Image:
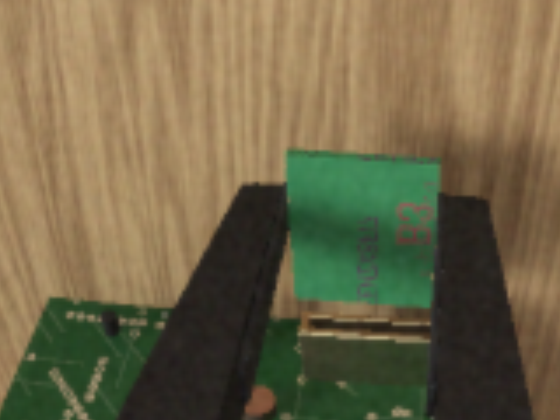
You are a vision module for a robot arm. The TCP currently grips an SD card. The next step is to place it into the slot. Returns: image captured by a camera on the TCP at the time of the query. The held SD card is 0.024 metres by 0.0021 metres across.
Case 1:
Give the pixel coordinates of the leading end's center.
[363, 299]
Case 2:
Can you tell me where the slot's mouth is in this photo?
[375, 326]
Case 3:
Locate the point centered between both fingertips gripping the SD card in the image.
[364, 203]
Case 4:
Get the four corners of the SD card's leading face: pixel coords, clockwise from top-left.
[297, 290], [431, 299], [430, 308], [295, 298]
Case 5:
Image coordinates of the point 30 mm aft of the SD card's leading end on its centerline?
[362, 166]
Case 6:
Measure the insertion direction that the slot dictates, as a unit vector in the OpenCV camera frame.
[-0.03, 0.81, 0.59]
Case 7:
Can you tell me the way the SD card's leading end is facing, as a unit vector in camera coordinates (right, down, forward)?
[-0.05, 0.81, 0.59]
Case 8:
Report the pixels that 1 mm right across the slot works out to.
5.5
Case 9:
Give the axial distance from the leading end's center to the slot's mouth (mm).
7.0 mm
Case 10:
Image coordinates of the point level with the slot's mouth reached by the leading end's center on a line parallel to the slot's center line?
[364, 325]
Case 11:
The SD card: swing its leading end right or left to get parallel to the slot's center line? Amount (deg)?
Right, 1 degree
